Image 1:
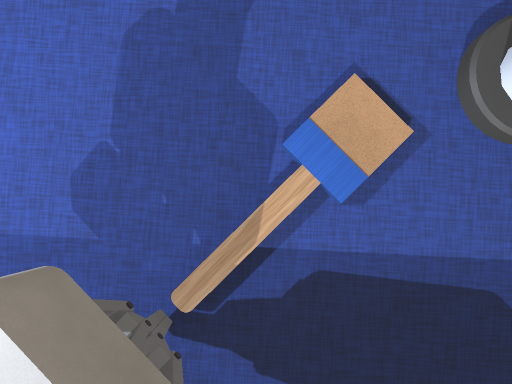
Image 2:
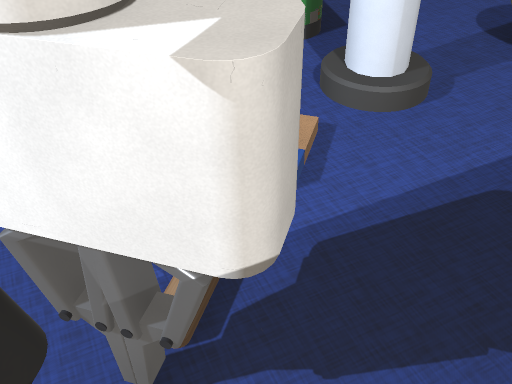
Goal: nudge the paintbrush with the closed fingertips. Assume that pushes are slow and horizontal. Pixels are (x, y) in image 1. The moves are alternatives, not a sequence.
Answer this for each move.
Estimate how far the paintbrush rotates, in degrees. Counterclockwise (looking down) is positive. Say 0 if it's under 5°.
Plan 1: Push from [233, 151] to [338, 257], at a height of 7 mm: 43
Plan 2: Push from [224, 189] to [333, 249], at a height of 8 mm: 40
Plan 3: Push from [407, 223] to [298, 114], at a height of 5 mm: 32
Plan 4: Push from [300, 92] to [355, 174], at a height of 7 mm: -23
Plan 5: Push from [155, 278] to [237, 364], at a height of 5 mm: 21
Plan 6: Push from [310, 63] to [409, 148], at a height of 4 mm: -32
